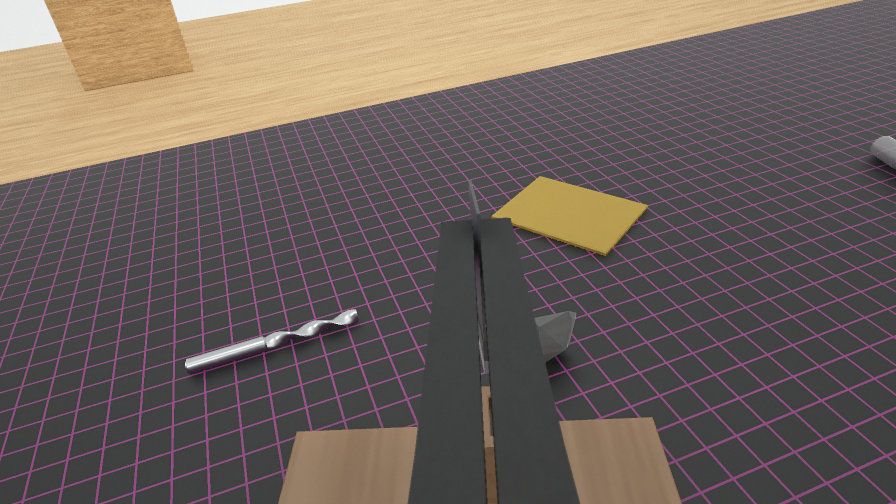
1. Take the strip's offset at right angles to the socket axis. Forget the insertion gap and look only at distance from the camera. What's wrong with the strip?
Too close to the camera.
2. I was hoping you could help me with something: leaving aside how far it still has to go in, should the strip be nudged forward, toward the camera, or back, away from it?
back
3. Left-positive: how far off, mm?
2 mm
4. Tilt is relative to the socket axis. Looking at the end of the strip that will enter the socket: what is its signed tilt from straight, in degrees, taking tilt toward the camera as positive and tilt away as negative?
-2.4°
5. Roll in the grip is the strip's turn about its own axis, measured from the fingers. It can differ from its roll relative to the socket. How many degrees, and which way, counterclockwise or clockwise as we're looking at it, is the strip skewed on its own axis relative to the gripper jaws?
6.2 degrees counterclockwise
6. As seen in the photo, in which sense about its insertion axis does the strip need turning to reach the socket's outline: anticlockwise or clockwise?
clockwise
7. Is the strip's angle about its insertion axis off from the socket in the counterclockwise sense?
Yes.
